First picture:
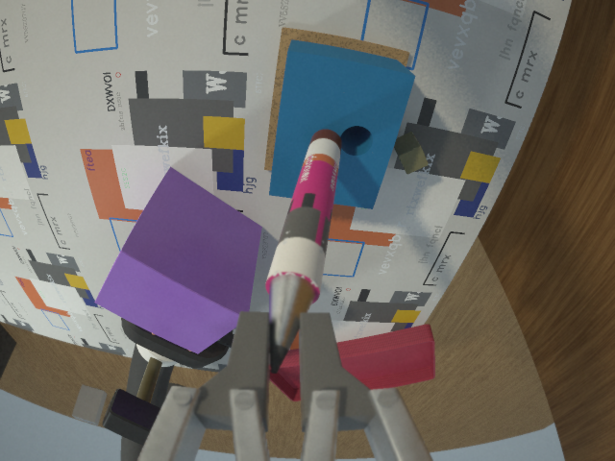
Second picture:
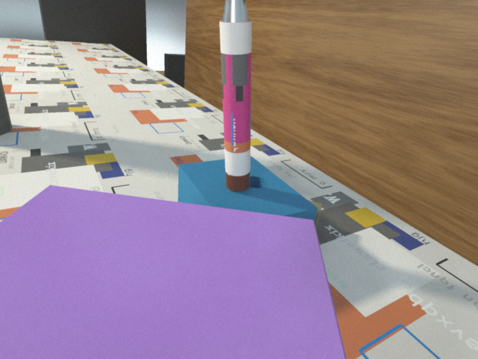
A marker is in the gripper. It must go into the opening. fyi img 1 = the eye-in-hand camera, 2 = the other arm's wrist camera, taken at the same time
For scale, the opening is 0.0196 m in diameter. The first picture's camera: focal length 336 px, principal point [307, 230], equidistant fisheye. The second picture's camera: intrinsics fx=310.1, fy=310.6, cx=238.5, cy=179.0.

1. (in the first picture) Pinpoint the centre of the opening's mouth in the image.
[356, 141]
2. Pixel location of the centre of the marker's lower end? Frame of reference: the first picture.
[326, 142]
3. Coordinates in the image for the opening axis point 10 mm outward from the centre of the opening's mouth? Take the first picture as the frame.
[358, 148]
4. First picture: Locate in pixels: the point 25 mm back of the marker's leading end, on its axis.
[321, 163]
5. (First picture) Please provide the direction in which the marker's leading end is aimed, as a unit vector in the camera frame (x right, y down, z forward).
[0.15, -0.64, 0.75]
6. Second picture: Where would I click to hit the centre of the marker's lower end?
[238, 185]
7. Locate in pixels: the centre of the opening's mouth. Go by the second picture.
[255, 182]
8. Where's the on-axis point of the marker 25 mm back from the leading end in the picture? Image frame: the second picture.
[237, 155]
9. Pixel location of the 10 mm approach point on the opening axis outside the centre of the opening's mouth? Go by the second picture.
[256, 170]
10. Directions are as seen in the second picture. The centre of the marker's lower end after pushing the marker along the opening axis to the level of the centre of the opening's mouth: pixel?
[237, 187]
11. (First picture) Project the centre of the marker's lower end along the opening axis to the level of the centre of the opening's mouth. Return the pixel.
[326, 141]
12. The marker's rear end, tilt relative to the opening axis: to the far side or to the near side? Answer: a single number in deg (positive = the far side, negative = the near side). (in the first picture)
-2
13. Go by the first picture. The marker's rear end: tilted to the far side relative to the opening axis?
no
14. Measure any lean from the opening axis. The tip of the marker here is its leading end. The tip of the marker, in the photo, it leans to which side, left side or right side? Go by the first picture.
right
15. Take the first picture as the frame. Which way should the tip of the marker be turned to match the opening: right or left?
Left
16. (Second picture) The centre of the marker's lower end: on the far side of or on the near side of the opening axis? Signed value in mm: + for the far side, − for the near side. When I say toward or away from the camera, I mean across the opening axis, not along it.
-12
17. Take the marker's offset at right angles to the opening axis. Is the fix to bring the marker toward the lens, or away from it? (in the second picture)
Away from the lens, 12 mm.
